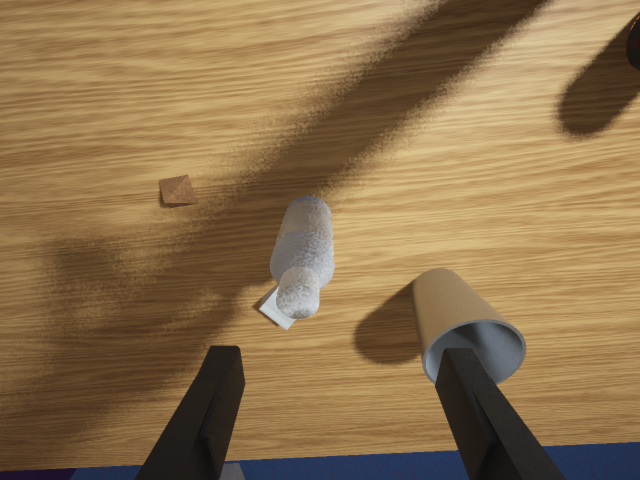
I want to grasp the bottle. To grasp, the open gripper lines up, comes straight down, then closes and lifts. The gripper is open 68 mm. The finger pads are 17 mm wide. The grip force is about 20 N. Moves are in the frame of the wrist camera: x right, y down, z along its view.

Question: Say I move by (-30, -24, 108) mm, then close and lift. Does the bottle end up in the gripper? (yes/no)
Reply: yes

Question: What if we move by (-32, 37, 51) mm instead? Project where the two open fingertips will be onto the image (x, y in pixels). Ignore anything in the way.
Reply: (205, 396) and (337, 397)

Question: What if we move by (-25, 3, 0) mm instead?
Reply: (171, 375) and (366, 377)

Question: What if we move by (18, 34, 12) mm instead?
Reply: (297, 442) and (473, 444)
